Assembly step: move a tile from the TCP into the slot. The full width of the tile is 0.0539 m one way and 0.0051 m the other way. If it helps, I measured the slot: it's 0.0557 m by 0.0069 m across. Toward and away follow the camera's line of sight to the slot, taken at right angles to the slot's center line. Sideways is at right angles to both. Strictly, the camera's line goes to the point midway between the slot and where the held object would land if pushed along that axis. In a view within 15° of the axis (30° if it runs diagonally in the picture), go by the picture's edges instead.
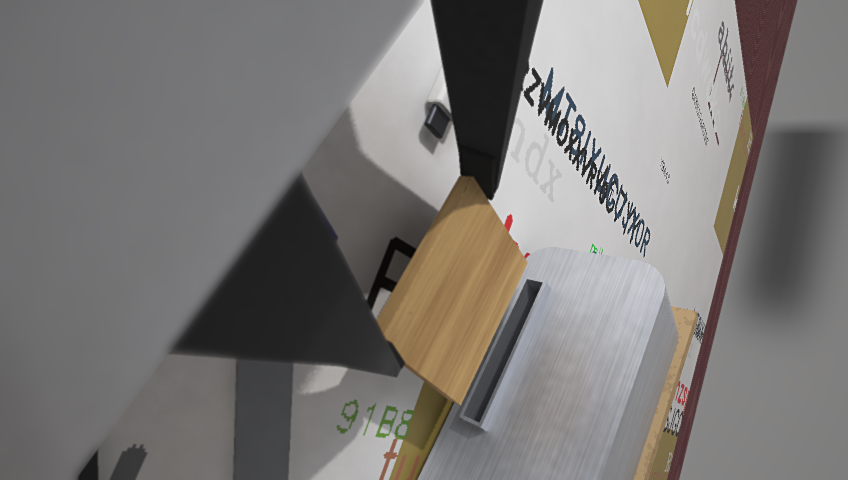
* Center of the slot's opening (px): (504, 345)
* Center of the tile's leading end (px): (490, 328)
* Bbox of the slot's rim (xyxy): [463, 278, 543, 422]
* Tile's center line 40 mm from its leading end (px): (434, 265)
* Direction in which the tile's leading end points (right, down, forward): [0.48, 0.55, 0.68]
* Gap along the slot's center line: 15.0 mm
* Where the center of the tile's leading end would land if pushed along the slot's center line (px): (506, 346)
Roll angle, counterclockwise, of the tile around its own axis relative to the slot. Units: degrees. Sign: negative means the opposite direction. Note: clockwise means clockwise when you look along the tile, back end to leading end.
0.0
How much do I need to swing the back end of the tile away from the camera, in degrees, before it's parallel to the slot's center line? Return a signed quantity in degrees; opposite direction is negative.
0.0
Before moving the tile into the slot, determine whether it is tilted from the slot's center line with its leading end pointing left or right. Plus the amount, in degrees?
Right, 0.2°
